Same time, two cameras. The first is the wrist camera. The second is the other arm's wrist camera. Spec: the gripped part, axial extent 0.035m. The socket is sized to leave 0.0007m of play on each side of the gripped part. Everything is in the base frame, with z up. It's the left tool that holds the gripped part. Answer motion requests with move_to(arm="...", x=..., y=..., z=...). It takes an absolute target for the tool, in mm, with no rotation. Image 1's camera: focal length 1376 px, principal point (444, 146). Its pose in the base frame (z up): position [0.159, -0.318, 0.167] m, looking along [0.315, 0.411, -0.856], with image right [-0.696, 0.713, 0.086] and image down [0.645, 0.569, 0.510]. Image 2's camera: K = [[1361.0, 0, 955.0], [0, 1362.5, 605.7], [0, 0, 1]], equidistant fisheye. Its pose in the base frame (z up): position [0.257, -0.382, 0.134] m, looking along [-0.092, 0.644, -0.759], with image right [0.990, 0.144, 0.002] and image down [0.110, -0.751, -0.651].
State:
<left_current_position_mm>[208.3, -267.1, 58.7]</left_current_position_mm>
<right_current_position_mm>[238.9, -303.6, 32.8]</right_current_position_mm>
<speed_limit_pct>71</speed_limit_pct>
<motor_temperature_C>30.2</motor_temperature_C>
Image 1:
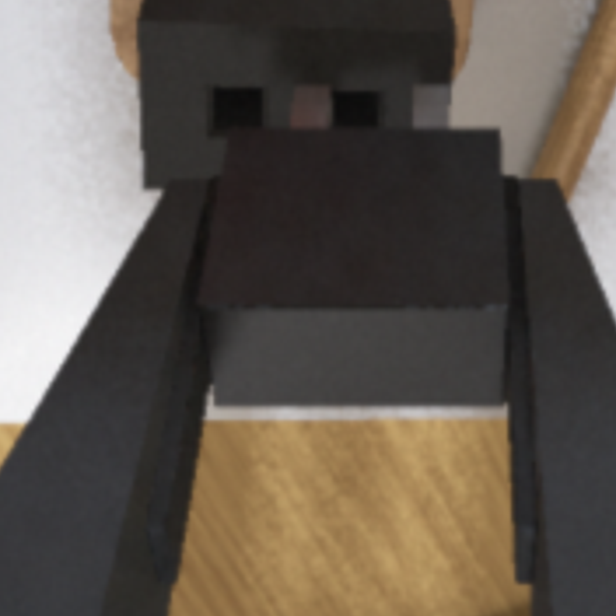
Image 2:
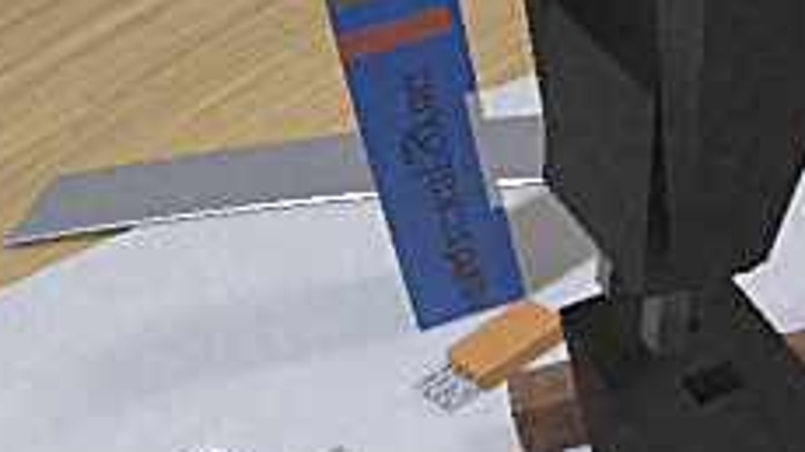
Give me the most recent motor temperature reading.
30.2 C
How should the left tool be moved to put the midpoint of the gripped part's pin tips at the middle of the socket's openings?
move_to(arm="left", x=215.1, y=-271.5, z=57.6)
